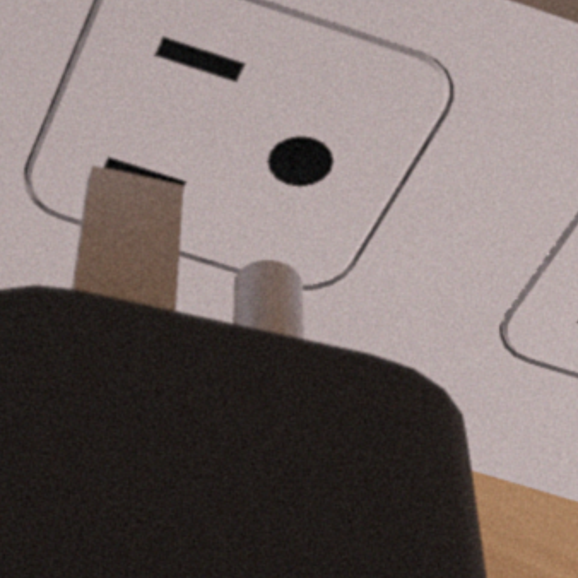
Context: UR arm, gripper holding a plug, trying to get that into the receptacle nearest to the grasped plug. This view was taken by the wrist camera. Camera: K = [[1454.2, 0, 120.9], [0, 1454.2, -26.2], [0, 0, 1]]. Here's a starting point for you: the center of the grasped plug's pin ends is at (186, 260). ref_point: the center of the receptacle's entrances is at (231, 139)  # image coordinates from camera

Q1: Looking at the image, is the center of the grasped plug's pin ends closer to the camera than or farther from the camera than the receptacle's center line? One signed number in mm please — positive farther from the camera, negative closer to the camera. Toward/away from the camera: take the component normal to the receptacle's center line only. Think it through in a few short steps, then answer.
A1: Tip at (186, 260), receptacle at (231, 139)
Gap along the axis ≈ 15.6 mm
Pushed straight in, it lands at (191, 120)
Its miss has a component of 18.0 px closer to the camera
Scale that way ≈ 9.96 px/mm
Offset = 18.0 / 9.96 = 1.8 mm
Answer: -1.8
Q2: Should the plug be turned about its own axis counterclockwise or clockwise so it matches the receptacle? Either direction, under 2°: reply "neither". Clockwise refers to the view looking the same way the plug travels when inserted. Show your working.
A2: Across its tip, its midline runs from (71, 235) to (299, 285)
Matched to the receptacle, that would run from (74, 226) to (295, 294)
So it's rolled about 6° counterclockwise
Answer: clockwise
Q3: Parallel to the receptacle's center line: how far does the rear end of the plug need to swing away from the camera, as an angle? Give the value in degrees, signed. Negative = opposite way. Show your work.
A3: If it were straight, the plug would be seen about 44° from end-on
It's seen about 46° from end-on
Its rear end leans 46 - 44 = 2° farther from the camera, so its tip points closer to the camera
Answer: -2
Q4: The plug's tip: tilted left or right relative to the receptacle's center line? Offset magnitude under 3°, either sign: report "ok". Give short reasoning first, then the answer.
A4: Tip at (186, 260)
20 mm back along its center line: (172, 511)
If it were straight, that would be at (177, 503)
The difference has a component of 5.2 px left
At about 17.23 px/mm, that's 5.2 / 17.23 = 0.3 mm
Its rear end leans asin(0.3 / 20) = 1° that way, so its tip points right
Answer: ok
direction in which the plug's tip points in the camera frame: [0.08, -0.57, 0.82]
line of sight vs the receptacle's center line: 39°
